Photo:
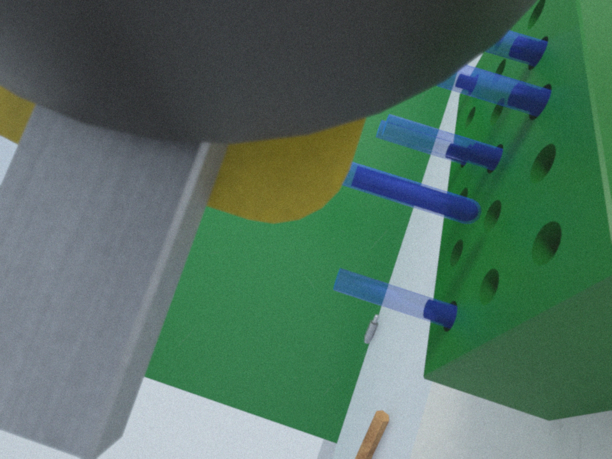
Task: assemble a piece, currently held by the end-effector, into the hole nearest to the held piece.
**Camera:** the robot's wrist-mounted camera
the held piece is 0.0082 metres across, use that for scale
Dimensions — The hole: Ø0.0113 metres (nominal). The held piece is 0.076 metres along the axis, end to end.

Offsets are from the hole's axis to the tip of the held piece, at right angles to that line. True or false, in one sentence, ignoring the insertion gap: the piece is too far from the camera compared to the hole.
False, it is not too far from the camera.

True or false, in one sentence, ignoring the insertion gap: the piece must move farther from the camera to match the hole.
True, it must move farther from the camera.

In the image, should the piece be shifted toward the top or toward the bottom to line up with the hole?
Toward the top
